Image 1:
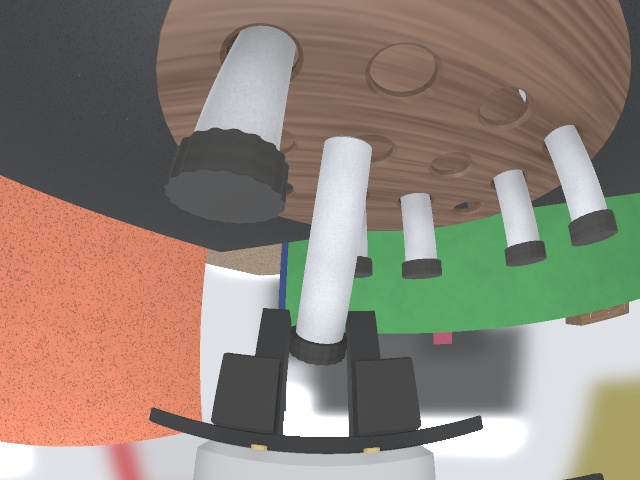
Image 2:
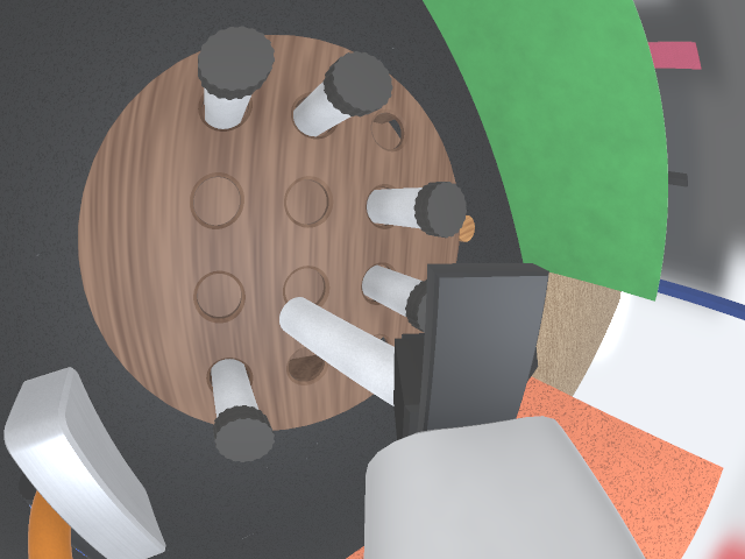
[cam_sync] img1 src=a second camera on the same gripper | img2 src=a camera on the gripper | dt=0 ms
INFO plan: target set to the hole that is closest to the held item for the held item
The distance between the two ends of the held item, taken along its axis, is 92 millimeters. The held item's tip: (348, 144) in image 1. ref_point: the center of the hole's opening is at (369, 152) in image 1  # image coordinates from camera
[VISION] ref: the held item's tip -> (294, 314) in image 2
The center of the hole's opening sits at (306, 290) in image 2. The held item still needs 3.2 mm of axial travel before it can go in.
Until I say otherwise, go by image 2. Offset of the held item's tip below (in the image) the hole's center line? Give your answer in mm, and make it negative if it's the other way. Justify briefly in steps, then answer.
Tip at (294, 314), hole at (306, 290)
Gap along the axis ≈ 3.2 mm
Pushed straight in, it lands at (293, 312)
Its miss has a component of 19.8 px down in the image
Scale that way ≈ 1.75 px/mm
Offset = 19.8 / 1.75 = 11.3 mm
Final answer: 11.3

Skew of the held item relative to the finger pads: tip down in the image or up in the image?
Up

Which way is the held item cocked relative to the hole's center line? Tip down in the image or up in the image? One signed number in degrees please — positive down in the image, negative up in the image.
-7

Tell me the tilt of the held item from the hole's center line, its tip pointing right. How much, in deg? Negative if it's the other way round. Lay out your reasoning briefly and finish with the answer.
Tip at (294, 314)
50 mm back along its center line: (362, 357)
If it were straight, that would be at (332, 357)
The difference has a component of 34.0 px right
At about 2.28 px/mm, that's 34.0 / 2.28 = 14.9 mm
Its rear end leans asin(14.9 / 50) = 17° that way, so its tip points left
Final answer: -17

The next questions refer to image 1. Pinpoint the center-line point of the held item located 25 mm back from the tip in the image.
(340, 199)

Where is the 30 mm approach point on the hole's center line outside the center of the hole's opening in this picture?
(373, 209)

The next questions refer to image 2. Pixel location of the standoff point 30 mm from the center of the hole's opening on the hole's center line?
(328, 307)

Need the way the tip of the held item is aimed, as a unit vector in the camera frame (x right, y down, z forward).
[-0.75, -0.29, 0.60]

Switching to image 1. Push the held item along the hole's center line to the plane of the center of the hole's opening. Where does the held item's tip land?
(348, 139)

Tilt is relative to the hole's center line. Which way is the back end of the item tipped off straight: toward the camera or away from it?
The back end is tipped away from the camera.
